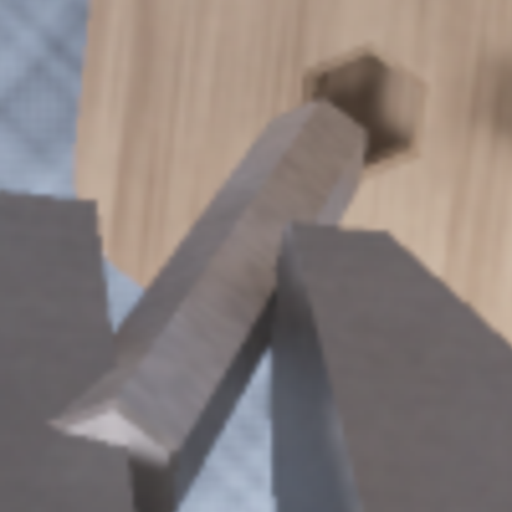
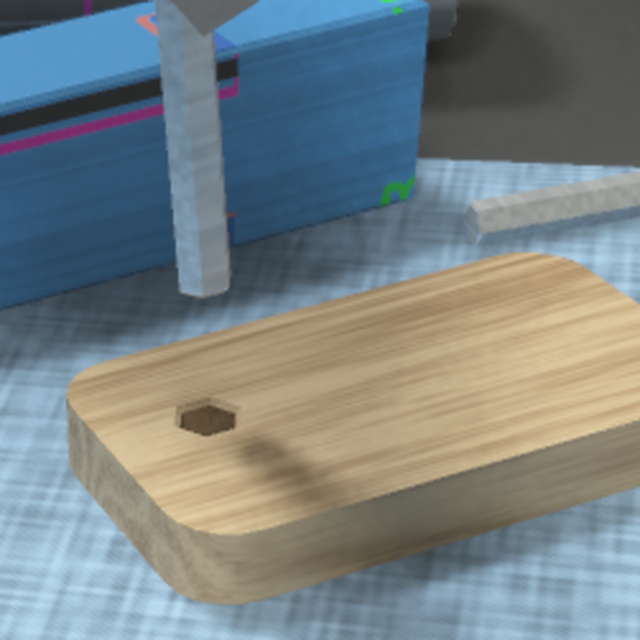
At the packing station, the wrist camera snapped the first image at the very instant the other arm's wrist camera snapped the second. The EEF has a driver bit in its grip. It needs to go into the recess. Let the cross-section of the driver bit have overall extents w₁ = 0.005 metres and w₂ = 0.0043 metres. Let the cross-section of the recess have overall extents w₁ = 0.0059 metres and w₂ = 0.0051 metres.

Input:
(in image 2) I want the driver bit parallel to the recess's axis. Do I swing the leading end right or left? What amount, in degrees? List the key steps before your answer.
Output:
Leading end at [205, 286]
20 mm back along its center line: [189, 73]
If it were straight, that would be at [208, 68]
The difference has a component of 19.2 px left
At about 12.2 px/mm, that's 19.2 / 12.2 = 1.6 mm
Its rear end leans asin(1.6 / 20) = 5° that way, so its leading end points right
Answer: 5 degrees left
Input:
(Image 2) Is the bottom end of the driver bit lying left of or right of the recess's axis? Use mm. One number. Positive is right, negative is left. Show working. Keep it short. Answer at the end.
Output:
Leading end at [205, 286], recess at [208, 416]
Gap along the axis ≈ 13.2 mm
Pushed straight in, it lands at [203, 414]
Its miss has a component of 4.5 px left
Scale that way ≈ 10.84 px/mm
Offset = 4.5 / 10.84 = 0.4 mm
Answer: -0.4
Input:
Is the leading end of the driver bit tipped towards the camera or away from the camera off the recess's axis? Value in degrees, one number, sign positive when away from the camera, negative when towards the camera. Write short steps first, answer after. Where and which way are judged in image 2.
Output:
Leading end at [205, 286]
20 mm back along its center line: [189, 73]
If it were straight, that would be at [208, 68]
The difference has a component of 3.4 px towards the camera
At about 4.85 px/mm, that's 3.4 / 4.85 = 0.7 mm
Its rear end leans asin(0.7 / 20) = 2° that way, so its leading end points away from the camera
Answer: +2
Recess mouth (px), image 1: [362, 113]
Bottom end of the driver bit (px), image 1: [316, 150]
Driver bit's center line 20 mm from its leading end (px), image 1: [246, 259]
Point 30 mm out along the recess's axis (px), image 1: [280, 202]
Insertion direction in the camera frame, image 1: [0.24, -0.10, 0.96]
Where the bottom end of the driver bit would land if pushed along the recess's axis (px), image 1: [350, 115]
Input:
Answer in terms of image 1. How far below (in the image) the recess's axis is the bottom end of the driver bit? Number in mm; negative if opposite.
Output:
+0.1
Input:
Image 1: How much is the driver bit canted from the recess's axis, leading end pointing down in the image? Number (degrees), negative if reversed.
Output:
-5
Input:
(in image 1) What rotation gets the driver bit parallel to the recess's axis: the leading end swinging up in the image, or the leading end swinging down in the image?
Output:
Down
